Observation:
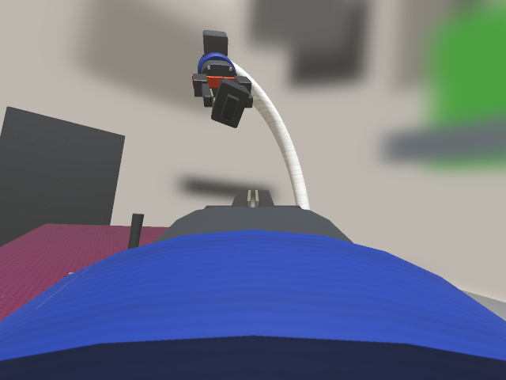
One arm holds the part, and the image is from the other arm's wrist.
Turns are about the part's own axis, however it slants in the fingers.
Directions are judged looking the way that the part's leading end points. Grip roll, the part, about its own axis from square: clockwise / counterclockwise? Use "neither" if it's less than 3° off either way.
counterclockwise
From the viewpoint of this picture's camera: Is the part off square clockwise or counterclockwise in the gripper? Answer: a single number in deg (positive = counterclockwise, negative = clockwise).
-19
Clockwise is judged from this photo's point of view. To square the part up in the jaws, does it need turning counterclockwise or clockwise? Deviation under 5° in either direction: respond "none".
counterclockwise
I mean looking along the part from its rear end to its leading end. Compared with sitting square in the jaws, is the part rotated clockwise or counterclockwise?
counterclockwise
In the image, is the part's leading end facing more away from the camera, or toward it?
toward
